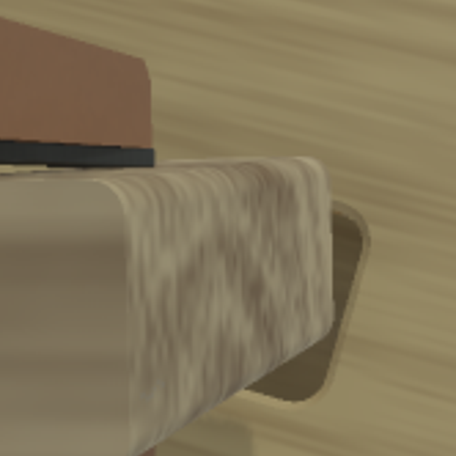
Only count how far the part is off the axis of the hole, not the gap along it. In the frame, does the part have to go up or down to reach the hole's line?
It has to go down in the frame.
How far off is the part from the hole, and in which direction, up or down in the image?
2.0 mm up
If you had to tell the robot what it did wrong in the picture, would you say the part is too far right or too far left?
I'd say it's too far right.
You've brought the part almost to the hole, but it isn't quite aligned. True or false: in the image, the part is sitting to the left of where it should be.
False
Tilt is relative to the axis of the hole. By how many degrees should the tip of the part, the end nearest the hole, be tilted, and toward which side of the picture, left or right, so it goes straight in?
2° to the left
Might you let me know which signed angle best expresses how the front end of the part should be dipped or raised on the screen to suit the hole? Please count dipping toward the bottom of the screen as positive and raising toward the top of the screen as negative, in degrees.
+11°
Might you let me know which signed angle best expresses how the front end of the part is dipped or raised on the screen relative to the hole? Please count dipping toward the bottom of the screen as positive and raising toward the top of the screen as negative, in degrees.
-11°
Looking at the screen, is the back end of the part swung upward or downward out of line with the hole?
downward
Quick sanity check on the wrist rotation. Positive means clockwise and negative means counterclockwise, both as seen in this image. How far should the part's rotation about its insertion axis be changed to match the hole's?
15°
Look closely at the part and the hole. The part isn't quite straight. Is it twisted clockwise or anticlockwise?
anticlockwise
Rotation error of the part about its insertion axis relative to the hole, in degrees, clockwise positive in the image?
-15
